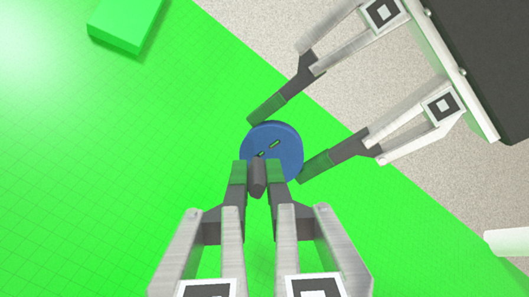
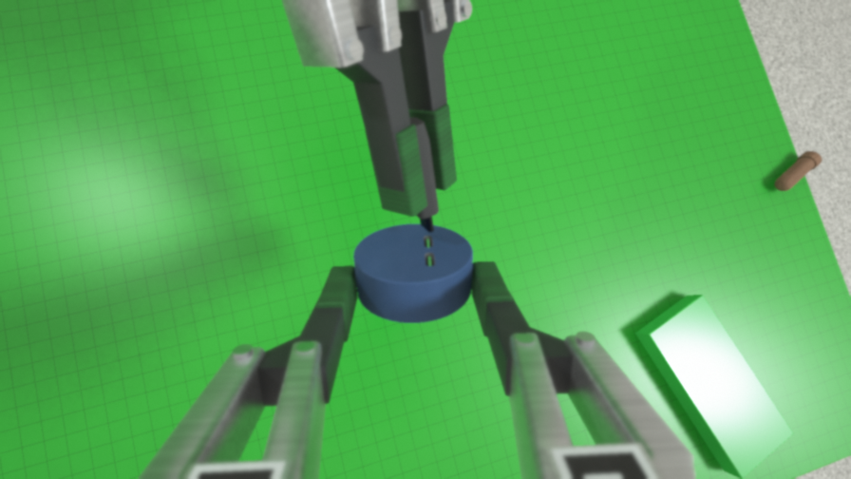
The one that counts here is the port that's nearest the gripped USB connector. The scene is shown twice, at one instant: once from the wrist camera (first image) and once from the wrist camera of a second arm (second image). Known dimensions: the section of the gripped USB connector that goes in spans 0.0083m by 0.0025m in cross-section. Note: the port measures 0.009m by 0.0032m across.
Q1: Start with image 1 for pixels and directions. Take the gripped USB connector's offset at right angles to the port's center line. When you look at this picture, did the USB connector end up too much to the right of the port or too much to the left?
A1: left
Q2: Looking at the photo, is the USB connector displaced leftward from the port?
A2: Yes
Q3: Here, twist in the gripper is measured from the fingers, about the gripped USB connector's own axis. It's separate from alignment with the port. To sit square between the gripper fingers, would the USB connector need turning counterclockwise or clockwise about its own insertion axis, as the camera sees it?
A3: Counterclockwise
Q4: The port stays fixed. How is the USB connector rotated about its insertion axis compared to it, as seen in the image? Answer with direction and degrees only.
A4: counterclockwise 24 degrees
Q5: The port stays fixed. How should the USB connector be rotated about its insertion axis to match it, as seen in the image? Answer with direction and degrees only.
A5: clockwise 24 degrees
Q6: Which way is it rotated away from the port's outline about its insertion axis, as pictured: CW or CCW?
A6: CCW
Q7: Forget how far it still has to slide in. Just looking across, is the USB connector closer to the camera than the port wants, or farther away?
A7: farther away
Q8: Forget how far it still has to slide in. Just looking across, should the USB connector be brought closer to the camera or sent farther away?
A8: closer
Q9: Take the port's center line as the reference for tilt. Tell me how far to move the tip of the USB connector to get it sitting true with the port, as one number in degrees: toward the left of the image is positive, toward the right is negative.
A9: -9°
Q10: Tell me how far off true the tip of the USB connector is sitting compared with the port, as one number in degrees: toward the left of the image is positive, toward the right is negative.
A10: 9°
